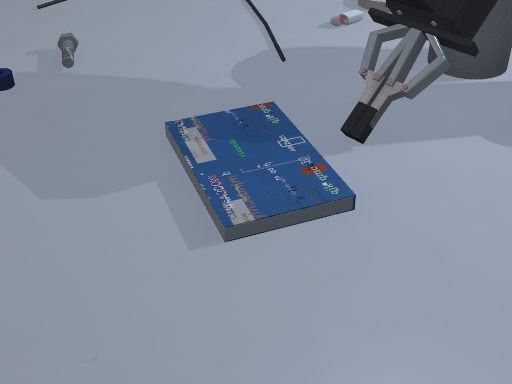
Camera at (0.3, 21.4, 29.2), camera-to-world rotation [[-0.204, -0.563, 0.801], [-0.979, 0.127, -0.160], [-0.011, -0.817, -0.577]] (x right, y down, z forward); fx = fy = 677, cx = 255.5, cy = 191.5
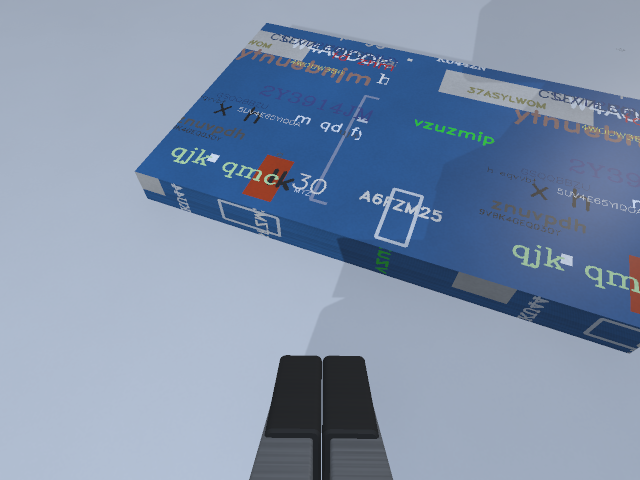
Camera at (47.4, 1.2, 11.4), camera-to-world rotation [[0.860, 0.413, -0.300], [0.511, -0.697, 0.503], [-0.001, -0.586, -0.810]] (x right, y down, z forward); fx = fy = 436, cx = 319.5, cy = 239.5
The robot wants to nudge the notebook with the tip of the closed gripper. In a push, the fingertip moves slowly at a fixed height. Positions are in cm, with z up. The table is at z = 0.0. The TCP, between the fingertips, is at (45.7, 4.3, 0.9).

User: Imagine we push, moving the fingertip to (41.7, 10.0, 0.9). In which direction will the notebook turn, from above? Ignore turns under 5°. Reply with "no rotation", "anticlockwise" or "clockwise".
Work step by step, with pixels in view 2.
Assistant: The push goes from (322, 377) to (307, 172).
In view 2, it goes mostly up.
The center of mass is at (403, 147). Projected to the push's height, it's at (404, 143).
The push's line passes left of the center of mass.
Pushing up, left of the center of mass, turns it clockwise.
Answer: clockwise

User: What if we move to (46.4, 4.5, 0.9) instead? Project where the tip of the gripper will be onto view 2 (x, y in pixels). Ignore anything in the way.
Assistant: (352, 383)

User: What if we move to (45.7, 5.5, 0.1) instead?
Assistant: (346, 346)
